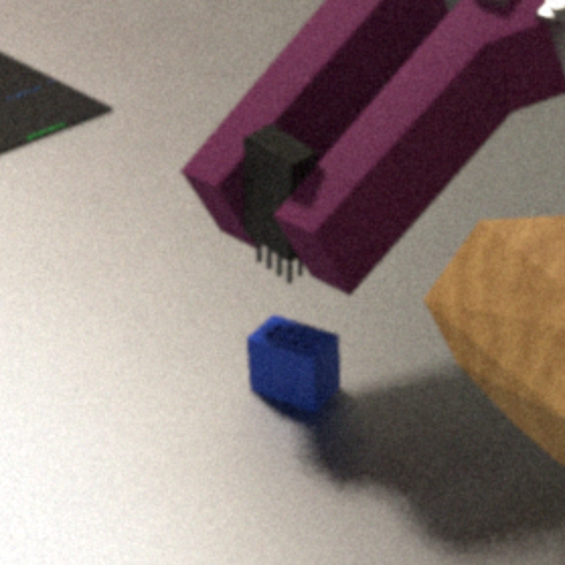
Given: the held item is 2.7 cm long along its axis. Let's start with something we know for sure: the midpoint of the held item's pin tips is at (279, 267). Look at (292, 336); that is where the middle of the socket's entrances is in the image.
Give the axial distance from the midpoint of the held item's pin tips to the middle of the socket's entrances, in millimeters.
11.8
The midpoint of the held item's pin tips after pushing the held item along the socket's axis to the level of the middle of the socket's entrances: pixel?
(282, 323)
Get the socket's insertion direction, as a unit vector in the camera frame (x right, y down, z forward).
[-0.01, 0.84, 0.54]
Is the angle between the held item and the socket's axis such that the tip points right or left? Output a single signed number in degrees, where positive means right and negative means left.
-3
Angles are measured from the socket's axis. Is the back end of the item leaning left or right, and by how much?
Right, 3°
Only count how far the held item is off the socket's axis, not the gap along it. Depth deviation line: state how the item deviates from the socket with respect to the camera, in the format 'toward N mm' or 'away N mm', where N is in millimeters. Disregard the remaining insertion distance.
away 4.2 mm
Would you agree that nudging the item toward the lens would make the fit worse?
No
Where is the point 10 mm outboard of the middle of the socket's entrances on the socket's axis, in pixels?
(290, 288)
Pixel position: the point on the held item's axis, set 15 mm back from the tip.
(280, 200)
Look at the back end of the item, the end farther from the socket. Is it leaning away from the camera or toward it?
Toward it
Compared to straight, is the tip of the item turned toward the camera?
No
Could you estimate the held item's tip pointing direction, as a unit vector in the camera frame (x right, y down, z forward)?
[-0.07, 0.75, 0.66]
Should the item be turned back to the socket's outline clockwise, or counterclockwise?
counterclockwise
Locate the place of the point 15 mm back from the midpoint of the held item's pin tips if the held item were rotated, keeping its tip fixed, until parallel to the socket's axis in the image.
(275, 192)
